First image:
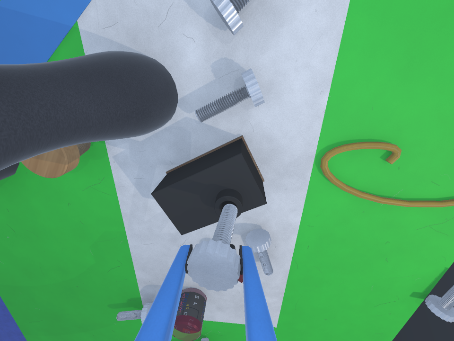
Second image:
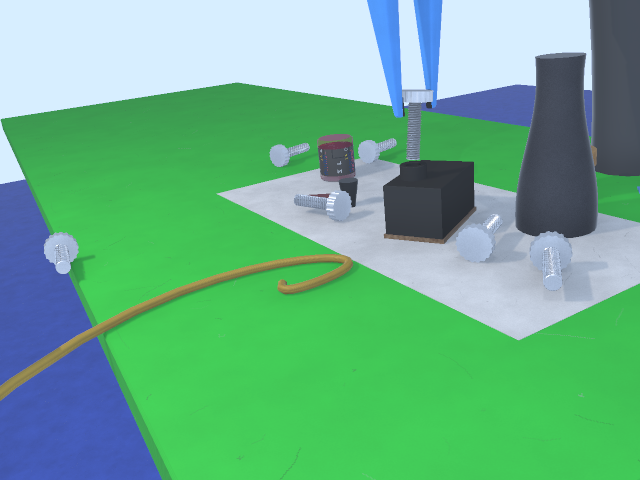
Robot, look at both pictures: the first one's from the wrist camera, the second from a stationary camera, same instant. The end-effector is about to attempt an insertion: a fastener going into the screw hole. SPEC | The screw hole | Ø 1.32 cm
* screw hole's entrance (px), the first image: (228, 208)
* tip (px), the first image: (230, 209)
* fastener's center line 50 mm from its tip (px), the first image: (215, 262)
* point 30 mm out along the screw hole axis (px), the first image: (225, 234)
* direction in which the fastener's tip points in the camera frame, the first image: [0.18, -0.40, 0.90]
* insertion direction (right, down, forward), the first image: [0.07, -0.41, 0.91]
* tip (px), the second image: (412, 158)
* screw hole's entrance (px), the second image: (413, 163)
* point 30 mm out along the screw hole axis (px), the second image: (411, 129)
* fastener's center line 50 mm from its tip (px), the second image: (415, 98)
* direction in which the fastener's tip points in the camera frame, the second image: [0.00, 0.96, 0.29]
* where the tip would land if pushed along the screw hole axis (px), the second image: (413, 164)
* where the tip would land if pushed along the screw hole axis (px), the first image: (230, 206)
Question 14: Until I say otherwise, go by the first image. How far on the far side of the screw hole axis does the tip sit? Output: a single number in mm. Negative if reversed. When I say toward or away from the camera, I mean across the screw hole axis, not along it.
-2.6
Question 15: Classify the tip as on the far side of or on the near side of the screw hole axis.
near side
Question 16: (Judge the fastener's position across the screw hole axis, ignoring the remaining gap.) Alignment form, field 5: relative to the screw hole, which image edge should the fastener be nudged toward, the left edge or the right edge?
Left edge
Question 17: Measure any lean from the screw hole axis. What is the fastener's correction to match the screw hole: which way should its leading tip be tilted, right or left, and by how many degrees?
Left, 6 degrees
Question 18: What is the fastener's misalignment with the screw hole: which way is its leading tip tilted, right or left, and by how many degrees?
Right, 6 degrees
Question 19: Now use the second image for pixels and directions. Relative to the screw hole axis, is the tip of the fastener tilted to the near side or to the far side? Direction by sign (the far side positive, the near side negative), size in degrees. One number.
-4
